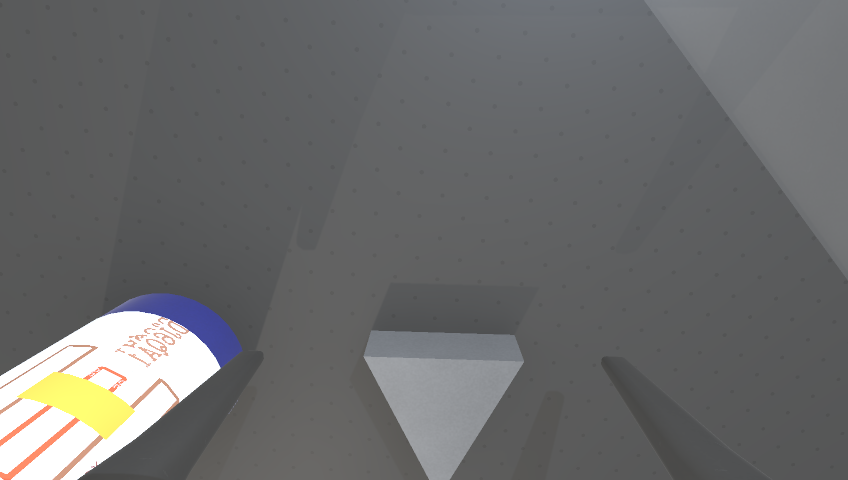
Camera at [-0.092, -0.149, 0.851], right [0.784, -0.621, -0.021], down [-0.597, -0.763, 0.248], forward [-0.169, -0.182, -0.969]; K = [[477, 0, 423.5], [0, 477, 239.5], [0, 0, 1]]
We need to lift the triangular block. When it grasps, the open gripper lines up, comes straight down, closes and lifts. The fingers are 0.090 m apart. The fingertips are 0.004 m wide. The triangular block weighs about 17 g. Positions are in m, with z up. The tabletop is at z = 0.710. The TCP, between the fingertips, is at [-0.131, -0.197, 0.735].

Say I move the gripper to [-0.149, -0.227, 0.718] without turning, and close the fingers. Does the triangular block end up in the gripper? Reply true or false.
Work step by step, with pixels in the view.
Open fingertips: [303, 426] and [586, 431]
Their height above the table: 0.008 m
Way in: clear.
The fingers overlap it by 0.009 m from their tips.
Width at the pads: 0.017 m
Once gripped, the pads press on it about 25° from head-on.
Weight: about 17 g
Center of mass: [441, 391], 0.014 m horizontally from the middle of where it's gripped
The pads can hold that.
Answer: true
